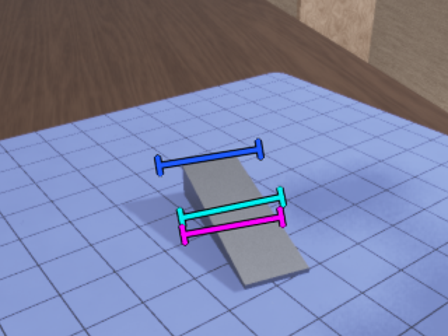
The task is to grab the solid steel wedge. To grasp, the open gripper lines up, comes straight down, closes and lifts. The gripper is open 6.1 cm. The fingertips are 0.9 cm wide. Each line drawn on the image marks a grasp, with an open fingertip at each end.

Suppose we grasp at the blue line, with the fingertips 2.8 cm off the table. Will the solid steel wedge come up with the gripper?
No.
